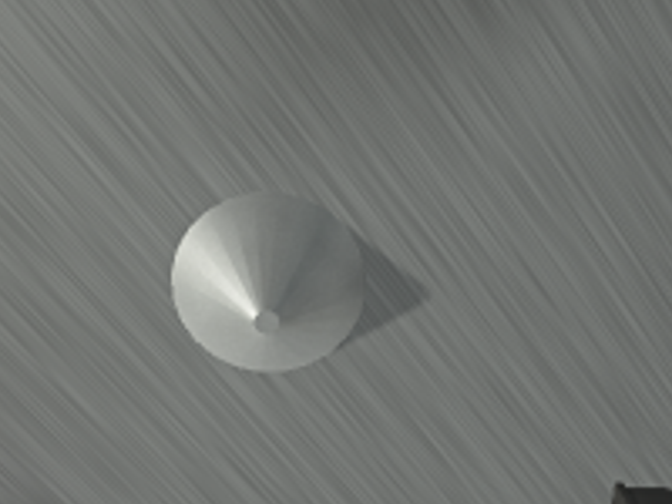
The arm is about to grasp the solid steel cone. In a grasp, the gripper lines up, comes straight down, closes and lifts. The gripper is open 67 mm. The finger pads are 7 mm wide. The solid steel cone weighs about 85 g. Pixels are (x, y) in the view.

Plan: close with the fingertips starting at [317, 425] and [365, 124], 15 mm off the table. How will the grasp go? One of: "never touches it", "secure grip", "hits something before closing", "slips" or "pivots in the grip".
never touches it
